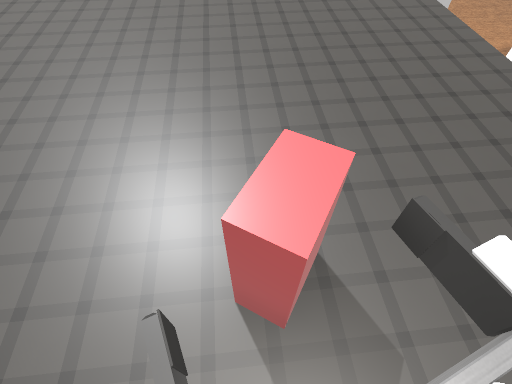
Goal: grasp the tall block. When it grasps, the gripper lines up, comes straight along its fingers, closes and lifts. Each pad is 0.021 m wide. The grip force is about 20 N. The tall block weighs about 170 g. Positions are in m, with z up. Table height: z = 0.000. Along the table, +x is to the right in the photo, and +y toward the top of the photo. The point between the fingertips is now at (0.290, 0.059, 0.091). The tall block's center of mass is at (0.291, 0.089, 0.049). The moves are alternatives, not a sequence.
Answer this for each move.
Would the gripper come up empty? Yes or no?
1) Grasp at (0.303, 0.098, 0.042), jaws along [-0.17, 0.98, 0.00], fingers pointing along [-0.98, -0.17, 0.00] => Yes
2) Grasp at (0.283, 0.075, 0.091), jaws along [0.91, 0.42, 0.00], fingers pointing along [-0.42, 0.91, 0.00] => Yes
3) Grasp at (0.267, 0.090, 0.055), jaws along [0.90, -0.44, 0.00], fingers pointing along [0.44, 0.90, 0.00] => No
